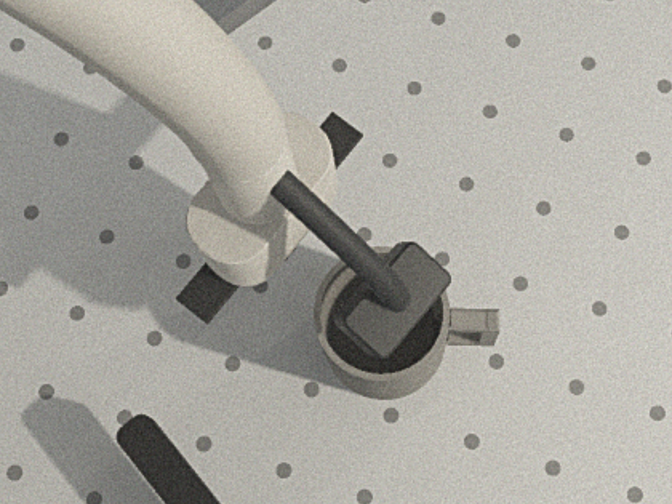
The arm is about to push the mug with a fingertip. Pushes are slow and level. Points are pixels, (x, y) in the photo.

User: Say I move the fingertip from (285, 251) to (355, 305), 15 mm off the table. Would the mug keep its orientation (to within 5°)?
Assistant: Yes.
